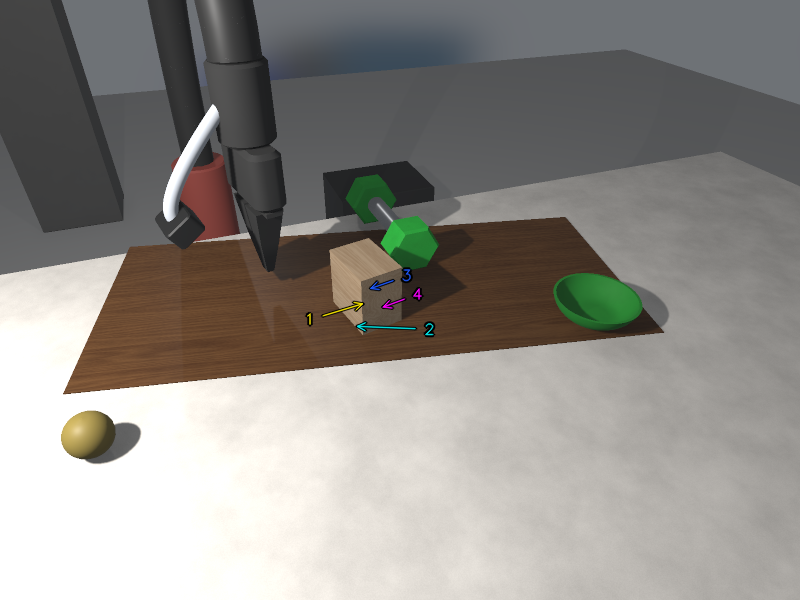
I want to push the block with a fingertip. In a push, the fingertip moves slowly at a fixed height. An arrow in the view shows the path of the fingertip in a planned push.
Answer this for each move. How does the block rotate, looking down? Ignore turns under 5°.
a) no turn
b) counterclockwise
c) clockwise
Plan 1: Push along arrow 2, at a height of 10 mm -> c
